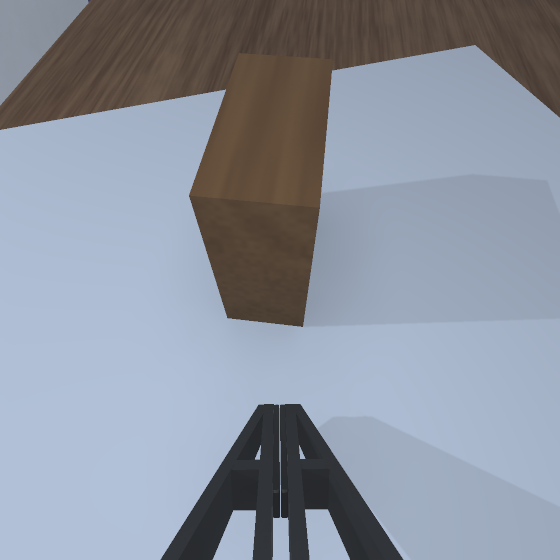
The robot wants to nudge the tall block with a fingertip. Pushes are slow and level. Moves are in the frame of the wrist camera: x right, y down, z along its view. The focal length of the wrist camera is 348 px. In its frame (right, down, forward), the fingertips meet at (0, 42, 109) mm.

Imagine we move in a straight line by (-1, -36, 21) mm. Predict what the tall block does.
It slides along with almost no turn.

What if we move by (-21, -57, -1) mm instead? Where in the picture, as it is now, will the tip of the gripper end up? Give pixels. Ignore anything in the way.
(211, 230)

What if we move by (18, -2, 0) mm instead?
(337, 407)

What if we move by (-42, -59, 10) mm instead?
(155, 230)

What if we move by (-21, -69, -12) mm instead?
(203, 183)
